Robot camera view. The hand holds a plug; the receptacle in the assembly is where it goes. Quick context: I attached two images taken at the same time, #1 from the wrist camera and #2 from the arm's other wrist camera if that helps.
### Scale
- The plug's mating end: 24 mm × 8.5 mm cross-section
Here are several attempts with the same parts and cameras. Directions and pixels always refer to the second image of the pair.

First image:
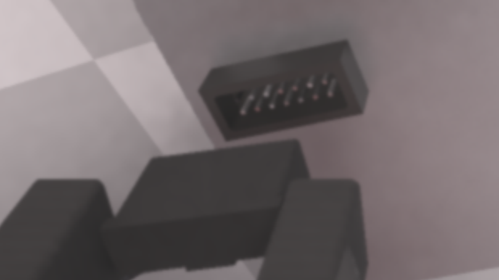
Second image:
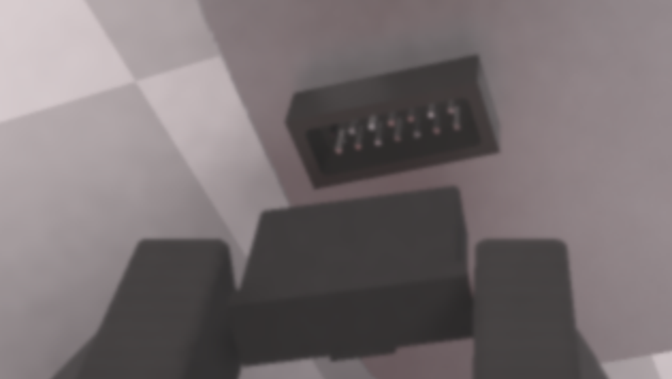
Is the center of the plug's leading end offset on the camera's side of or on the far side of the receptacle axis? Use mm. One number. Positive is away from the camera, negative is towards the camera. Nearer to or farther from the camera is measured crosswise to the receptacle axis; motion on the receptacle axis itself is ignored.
-4.7
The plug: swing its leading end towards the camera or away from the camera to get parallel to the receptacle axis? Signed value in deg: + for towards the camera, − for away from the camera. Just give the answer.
3
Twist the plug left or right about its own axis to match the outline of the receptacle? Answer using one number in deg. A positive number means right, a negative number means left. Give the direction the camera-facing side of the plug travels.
-7

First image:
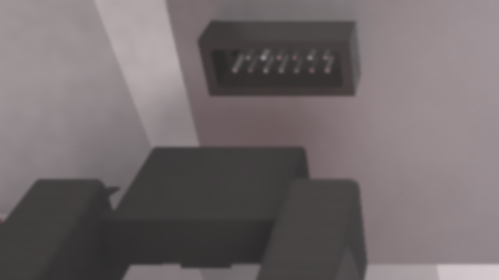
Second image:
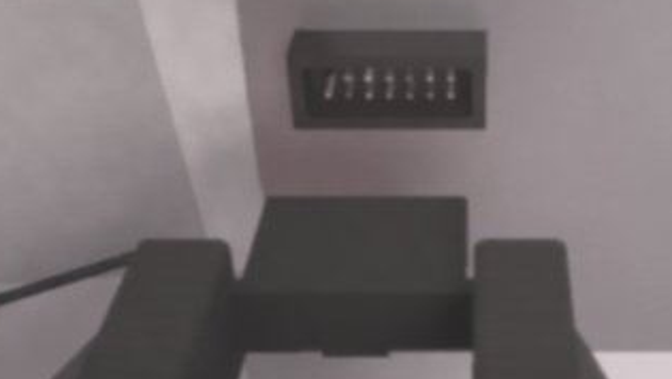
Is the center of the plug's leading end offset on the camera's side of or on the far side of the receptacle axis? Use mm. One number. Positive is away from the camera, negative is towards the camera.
0.0
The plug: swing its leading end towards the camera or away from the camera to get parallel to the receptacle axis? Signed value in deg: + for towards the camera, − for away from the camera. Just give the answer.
0
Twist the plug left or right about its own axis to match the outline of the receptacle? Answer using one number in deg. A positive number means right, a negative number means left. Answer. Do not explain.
0

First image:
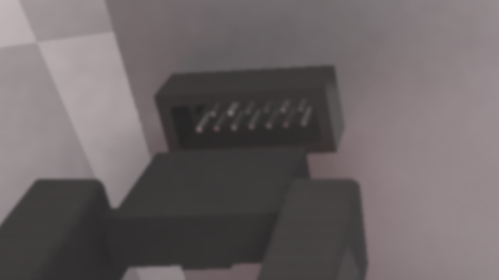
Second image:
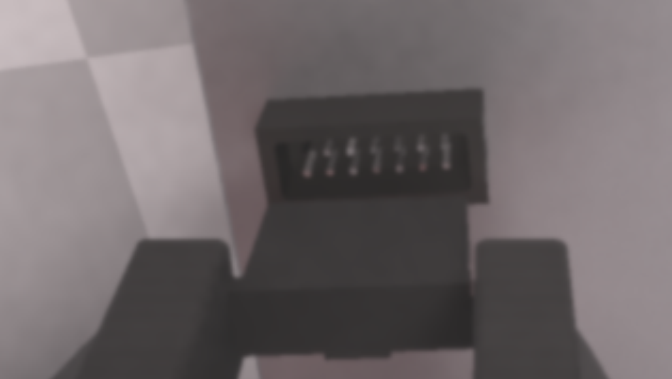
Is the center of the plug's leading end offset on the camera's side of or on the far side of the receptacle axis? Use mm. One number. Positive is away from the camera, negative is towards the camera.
3.2
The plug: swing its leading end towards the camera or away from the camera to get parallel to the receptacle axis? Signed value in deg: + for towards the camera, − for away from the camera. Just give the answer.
0
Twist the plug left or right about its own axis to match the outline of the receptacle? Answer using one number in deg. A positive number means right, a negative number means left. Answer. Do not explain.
-1

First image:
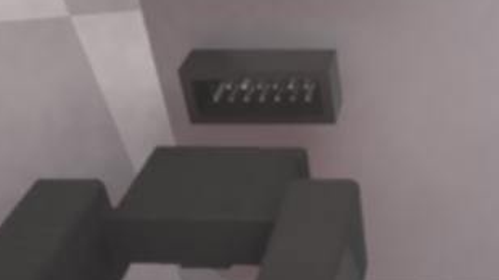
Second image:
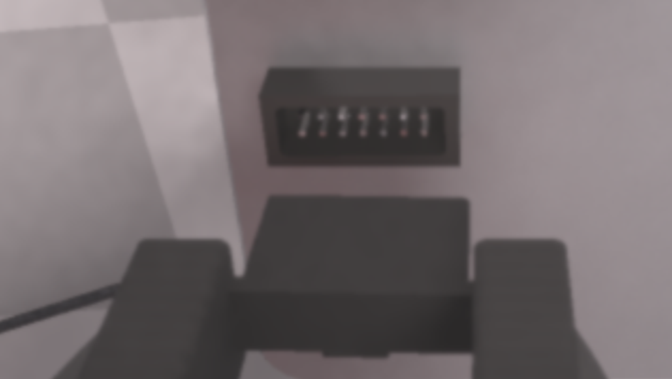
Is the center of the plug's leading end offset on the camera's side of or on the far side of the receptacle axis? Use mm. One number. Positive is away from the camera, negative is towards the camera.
-6.1
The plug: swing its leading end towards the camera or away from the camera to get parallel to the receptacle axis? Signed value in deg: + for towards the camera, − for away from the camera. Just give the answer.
0
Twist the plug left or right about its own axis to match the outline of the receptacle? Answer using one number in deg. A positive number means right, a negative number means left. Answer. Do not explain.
0
